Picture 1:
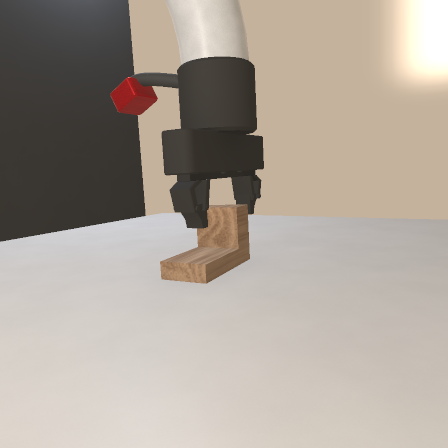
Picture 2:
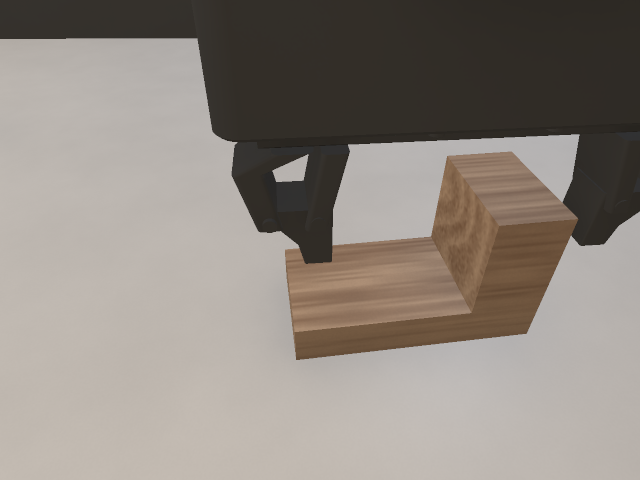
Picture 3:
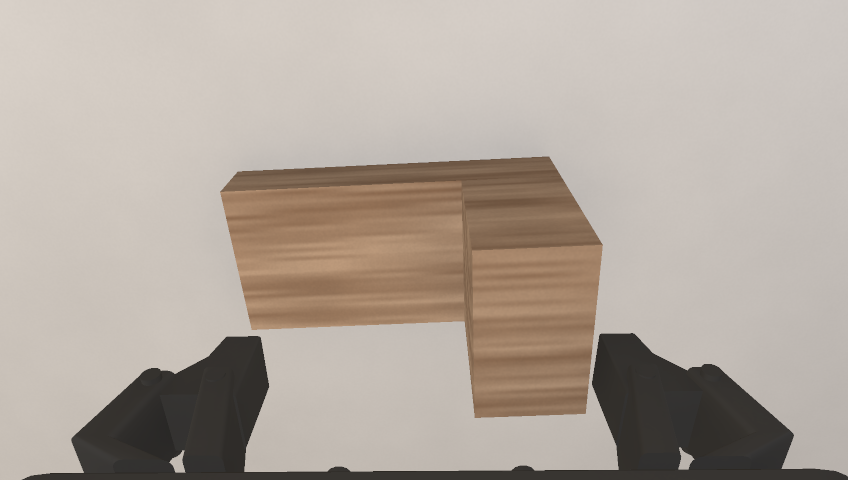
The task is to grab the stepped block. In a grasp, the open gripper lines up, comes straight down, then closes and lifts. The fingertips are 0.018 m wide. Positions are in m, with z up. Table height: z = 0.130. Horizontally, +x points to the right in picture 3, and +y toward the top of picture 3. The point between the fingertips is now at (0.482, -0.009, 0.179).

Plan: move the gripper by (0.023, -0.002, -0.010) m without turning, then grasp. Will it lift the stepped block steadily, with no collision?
Yes

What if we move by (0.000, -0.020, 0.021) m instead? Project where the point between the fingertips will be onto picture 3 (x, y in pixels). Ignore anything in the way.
(430, 476)

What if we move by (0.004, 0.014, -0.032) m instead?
(441, 258)
